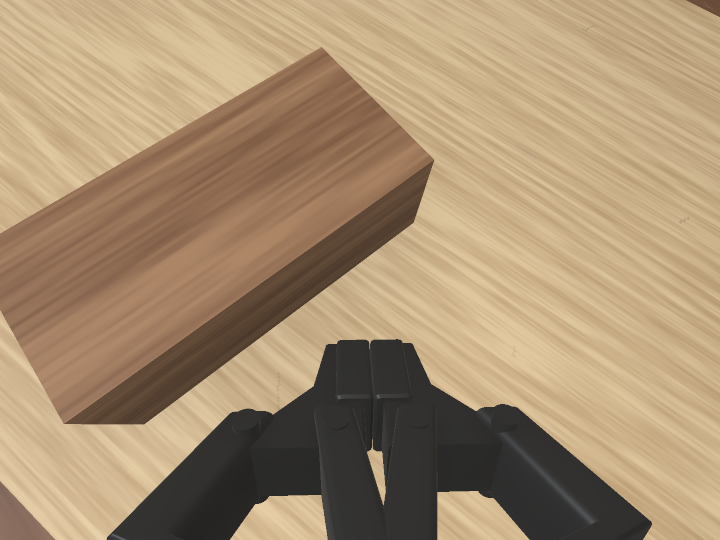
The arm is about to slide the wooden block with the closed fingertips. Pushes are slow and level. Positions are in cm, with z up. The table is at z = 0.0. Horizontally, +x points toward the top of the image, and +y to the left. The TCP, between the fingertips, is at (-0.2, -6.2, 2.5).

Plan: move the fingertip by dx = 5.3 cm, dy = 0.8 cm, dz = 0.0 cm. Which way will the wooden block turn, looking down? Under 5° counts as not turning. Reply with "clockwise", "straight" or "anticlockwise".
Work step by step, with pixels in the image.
The push goes from (368, 366) to (337, 163).
In the image, it goes mostly up.
The center of mass is at (233, 234). Projected to the push's height, it's at (225, 221).
The push's line passes right of the center of mass.
Pushing up, right of the center of mass, turns it counterclockwise.
Answer: anticlockwise
